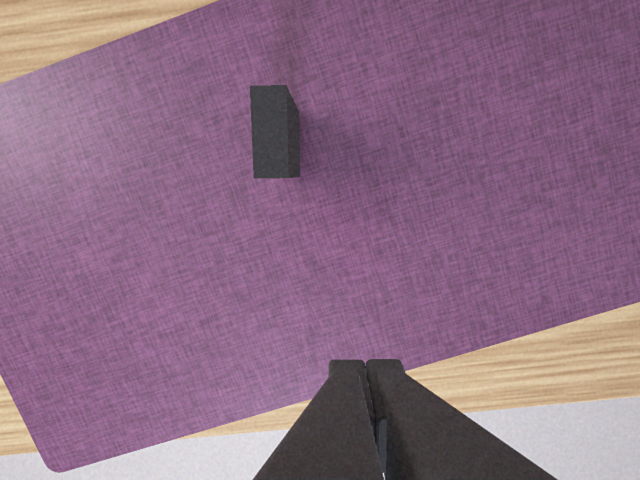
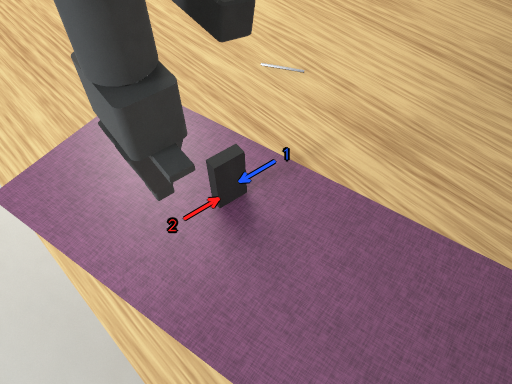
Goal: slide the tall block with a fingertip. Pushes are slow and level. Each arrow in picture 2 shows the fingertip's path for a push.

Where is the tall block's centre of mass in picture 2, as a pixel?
[227, 177]
